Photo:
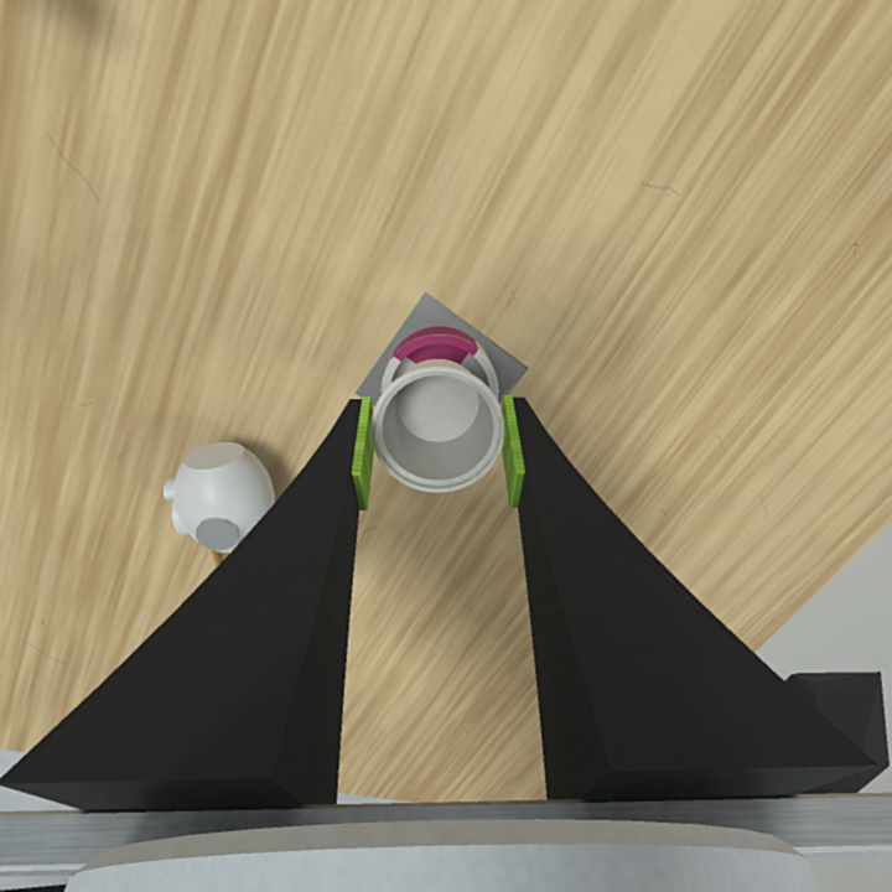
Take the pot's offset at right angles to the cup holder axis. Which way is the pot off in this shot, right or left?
It's off to the left.
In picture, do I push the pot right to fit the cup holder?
Yes
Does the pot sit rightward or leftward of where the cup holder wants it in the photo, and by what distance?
Leftward, 1 mm
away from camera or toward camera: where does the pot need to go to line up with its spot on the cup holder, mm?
away from camera, 1 mm
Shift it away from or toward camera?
Away
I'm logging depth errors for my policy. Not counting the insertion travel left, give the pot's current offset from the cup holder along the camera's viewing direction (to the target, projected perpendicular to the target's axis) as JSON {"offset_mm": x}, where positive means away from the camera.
{"offset_mm": -1}
